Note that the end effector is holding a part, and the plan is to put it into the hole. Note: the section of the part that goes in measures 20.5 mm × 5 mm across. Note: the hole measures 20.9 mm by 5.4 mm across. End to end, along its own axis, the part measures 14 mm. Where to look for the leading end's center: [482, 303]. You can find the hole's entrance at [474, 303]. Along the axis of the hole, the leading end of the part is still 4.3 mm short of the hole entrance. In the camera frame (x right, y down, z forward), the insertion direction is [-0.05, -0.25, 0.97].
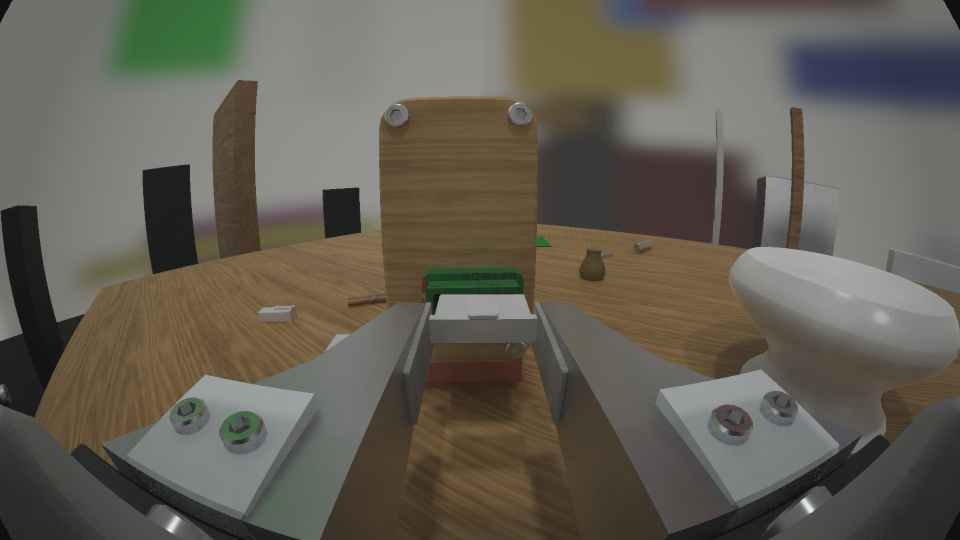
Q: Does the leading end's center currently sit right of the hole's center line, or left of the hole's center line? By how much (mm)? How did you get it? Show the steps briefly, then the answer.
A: Leading end at [482, 303], hole at [474, 303]
Gap along the axis ≈ 4.3 mm
Pushed straight in, it lands at [481, 297]
Its miss has a component of 7.9 px right
Scale that way ≈ 3.91 px/mm
Offset = 7.9 / 3.91 = 2.0 mm
Answer: right, 2.0 mm

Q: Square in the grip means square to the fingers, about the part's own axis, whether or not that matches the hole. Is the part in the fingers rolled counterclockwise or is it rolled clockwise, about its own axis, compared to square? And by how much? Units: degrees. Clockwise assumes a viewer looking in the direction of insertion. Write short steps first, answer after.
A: Across its leading end, its midline runs from [440, 303] to [524, 303]
Square in the fingers, that would run from [440, 303] to [524, 303]
So it's rolled about 0°
Answer: 0°

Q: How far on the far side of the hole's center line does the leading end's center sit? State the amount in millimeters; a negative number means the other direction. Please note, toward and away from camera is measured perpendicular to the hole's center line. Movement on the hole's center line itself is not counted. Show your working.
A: Leading end at [482, 303], hole at [474, 303]
Gap along the axis ≈ 4.3 mm
Pushed straight in, it lands at [481, 297]
Its miss has a component of 4.6 px closer to the camera
Scale that way ≈ 3.67 px/mm
Offset = 4.6 / 3.67 = 1.3 mm
Answer: -1.3

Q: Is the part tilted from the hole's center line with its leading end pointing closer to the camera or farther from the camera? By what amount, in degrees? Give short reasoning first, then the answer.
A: If it were straight, the part would be seen about 20° from end-on
It's seen about 24° from end-on
Its rear end leans 24 - 20 = 4° farther from the camera, so its leading end points closer to the camera
Answer: closer, 4°

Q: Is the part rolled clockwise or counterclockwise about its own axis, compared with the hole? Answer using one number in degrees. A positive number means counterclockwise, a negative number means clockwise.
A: 0

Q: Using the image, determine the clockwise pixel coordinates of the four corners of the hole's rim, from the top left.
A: [432, 294], [514, 292], [514, 312], [433, 313]

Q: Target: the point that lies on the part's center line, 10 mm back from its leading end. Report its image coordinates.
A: [482, 322]

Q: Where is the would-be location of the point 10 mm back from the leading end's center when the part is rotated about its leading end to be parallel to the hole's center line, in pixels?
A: [485, 319]
